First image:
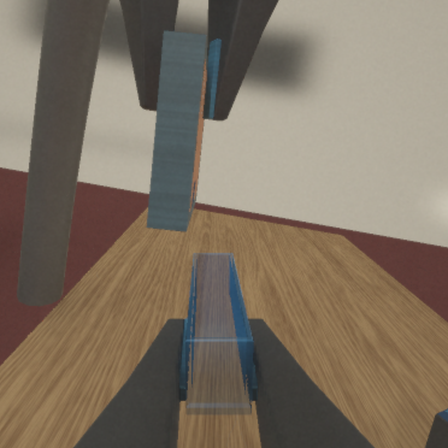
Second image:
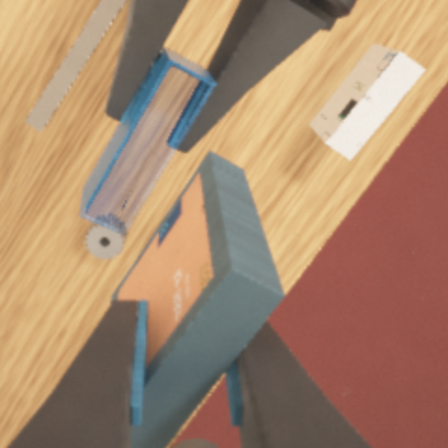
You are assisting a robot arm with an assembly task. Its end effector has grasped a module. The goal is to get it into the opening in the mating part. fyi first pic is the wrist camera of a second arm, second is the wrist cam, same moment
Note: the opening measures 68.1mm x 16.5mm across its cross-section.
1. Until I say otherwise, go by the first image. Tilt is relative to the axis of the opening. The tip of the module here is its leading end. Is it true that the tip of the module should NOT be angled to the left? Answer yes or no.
yes
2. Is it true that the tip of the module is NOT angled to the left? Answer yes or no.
no
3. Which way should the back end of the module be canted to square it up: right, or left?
It should be canted left.
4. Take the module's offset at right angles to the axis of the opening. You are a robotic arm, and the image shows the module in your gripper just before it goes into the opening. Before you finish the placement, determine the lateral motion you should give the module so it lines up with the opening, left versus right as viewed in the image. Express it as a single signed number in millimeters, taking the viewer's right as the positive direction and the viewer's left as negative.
+16 mm
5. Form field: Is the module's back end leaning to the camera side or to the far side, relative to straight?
The back end leans 2.0° to the far side.
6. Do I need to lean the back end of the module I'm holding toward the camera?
Yes.
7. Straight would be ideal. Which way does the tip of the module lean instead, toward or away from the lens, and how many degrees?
Toward the lens, 2.0°
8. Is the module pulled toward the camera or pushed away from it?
pushed
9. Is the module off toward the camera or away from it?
away
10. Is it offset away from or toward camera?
Away
